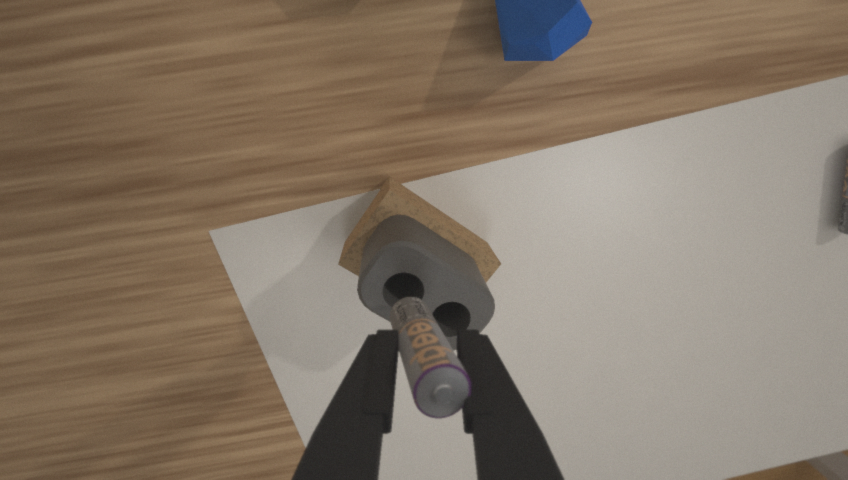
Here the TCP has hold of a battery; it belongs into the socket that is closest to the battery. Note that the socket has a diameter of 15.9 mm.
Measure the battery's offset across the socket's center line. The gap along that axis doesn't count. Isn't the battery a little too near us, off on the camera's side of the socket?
No
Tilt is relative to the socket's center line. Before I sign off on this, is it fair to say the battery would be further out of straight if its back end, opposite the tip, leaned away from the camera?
No
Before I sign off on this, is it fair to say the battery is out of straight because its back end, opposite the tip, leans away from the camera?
No
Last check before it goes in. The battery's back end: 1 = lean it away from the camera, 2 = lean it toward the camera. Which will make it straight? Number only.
1
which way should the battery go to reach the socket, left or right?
left
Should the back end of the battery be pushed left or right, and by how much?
Left, 7°
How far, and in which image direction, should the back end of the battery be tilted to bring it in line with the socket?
7° to the left
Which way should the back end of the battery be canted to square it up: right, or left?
It should be canted left.
